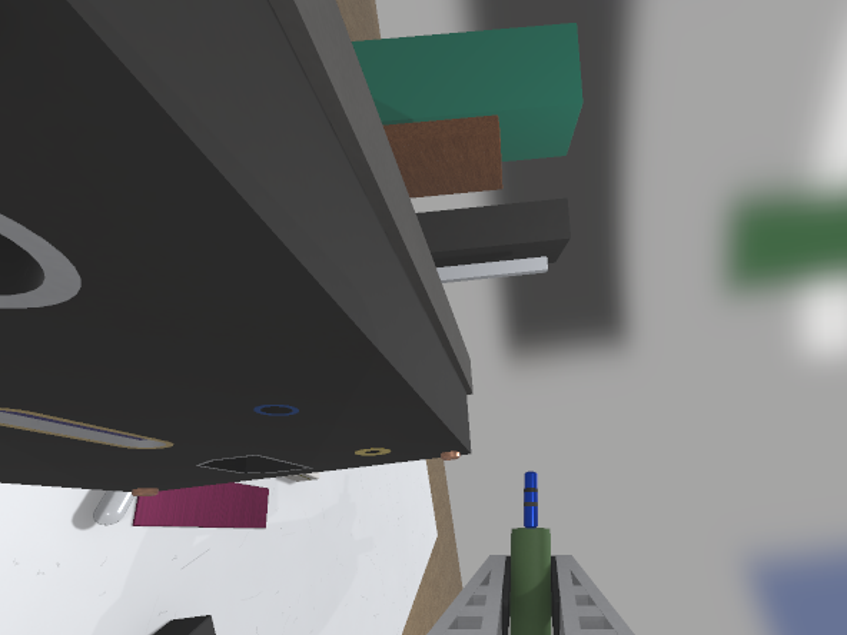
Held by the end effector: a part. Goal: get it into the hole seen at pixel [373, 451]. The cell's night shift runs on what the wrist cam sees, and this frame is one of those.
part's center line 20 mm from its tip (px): [530, 553]
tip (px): [530, 472]
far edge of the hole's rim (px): [374, 453]
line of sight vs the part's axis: 83 deg
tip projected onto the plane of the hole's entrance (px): [526, 435]
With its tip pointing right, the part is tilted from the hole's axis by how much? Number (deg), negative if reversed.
7
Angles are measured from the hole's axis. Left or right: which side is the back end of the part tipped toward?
Left
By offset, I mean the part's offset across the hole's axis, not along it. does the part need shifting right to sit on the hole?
no
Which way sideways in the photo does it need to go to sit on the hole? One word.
left
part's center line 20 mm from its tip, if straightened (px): [540, 553]
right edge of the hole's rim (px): [381, 451]
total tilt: 7 deg
